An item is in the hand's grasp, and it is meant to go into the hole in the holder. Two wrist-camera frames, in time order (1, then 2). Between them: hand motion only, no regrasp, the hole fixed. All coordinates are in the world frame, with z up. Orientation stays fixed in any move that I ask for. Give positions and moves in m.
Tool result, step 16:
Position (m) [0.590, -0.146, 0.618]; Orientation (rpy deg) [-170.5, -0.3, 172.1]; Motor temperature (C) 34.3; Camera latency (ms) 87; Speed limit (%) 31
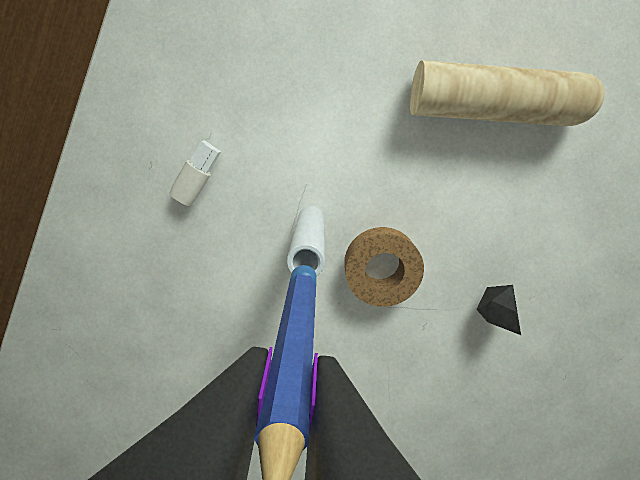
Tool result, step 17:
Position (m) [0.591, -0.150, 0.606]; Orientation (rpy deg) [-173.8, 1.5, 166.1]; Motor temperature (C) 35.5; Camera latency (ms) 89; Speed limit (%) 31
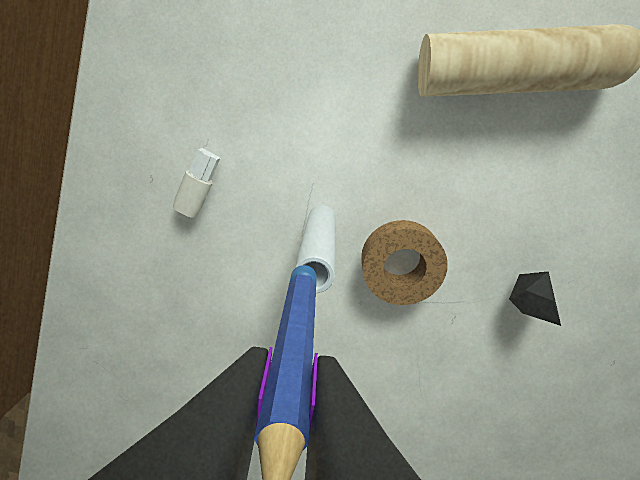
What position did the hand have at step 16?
[0.590, -0.146, 0.618]
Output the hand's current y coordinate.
-0.150
